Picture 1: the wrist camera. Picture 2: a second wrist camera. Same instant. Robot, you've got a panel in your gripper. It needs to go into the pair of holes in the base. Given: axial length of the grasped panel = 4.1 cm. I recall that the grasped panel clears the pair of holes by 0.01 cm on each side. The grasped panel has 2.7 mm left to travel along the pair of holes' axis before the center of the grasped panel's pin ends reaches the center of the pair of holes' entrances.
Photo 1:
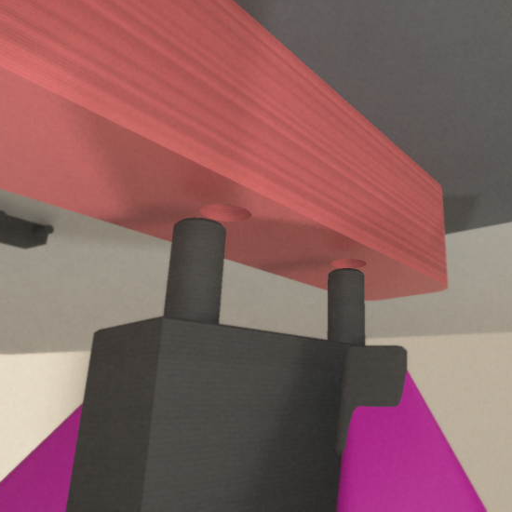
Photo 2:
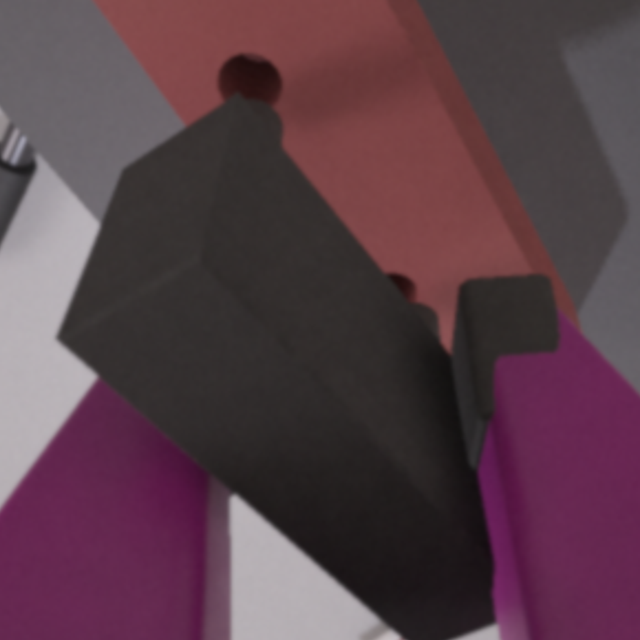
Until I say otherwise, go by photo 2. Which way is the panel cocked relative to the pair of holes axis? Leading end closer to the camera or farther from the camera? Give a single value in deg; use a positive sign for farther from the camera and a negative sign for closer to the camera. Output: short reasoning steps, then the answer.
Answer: If it were straight, the panel would be seen about 33° from end-on
It's seen about 33° from end-on
Its back end leans 33 - 33 = 0°
Answer: 0
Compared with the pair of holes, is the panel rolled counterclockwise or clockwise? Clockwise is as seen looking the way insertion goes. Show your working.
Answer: Across its leading end, its midline runs from [316, 243] to [362, 217]
Matched to the pair of holes, that would run from [314, 242] to [363, 219]
So it's rolled about 5° counterclockwise
Answer: counterclockwise
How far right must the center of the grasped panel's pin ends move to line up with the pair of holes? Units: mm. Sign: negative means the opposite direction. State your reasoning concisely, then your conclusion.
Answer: Leading end at [338, 230], pair of holes at [326, 198]
Gap along the axis ≈ 2.7 mm
Pushed straight in, it lands at [338, 219]
Its miss has a component of 13.3 px right
Scale that way ≈ 8.23 px/mm
Offset = 13.3 / 8.23 = 1.6 mm
Answer: -1.6
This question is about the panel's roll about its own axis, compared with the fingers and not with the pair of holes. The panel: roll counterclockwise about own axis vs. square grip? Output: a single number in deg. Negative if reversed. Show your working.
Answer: Across its leading end, its midline runs from [316, 243] to [362, 217]
Square in the fingers, that would run from [310, 231] to [366, 229]
So it's rolled about 32° counterclockwise
Answer: +32
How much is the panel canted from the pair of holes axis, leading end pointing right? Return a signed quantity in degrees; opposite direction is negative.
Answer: 0
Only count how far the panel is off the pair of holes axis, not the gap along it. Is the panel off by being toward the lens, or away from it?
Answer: Away from the lens, 2.9 mm.
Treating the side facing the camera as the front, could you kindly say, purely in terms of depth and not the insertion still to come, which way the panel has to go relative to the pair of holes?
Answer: Toward the front
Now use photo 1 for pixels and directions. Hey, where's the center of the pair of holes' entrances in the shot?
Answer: [296, 242]
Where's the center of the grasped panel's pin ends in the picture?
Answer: [284, 252]
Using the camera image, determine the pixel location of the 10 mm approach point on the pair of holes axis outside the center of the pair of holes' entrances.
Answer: [294, 298]
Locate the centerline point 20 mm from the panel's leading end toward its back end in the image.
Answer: [279, 374]
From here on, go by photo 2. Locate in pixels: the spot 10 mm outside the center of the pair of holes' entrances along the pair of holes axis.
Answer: [324, 244]
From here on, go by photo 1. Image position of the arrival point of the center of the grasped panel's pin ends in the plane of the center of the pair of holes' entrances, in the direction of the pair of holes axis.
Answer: [285, 237]
